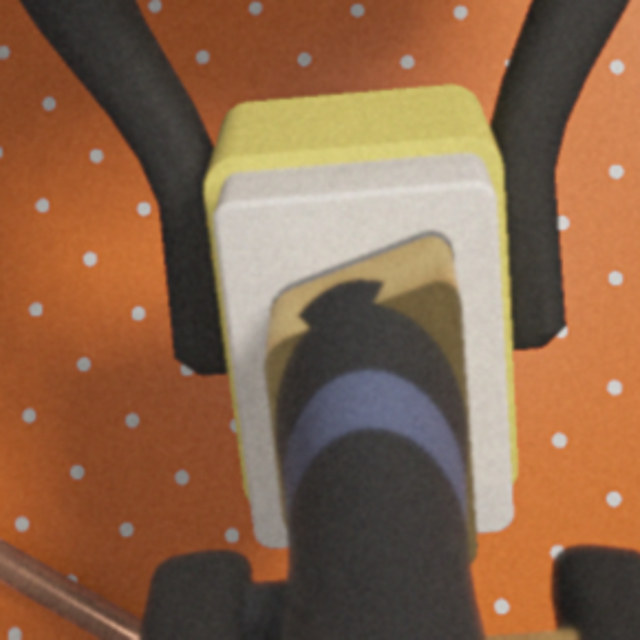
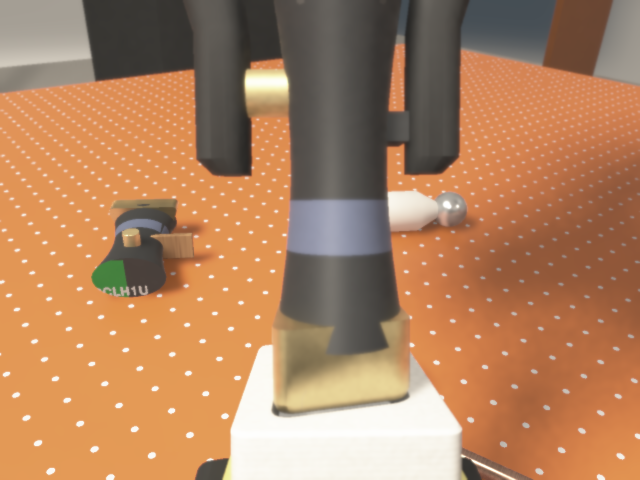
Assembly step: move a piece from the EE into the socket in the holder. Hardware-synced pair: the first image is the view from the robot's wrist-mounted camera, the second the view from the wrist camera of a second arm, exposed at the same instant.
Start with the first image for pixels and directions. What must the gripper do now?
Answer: It's lined up and straight, so push it straight in.
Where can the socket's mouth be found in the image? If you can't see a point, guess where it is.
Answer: [369, 377]
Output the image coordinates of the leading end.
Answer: [368, 377]
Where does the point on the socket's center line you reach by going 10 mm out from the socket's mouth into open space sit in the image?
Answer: [373, 440]
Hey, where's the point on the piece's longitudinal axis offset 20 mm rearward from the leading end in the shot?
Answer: [376, 517]
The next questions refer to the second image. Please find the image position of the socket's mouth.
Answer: [338, 377]
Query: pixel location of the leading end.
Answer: [339, 376]
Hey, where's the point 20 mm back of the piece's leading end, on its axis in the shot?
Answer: [338, 227]
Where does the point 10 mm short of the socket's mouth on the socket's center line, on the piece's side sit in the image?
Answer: [338, 303]
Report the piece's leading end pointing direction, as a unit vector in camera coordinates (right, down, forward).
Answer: [0.01, 1.00, 0.07]
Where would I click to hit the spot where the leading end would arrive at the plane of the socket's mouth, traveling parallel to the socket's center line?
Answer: [339, 377]
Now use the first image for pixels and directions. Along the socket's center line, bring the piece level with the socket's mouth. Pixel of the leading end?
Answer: [368, 376]
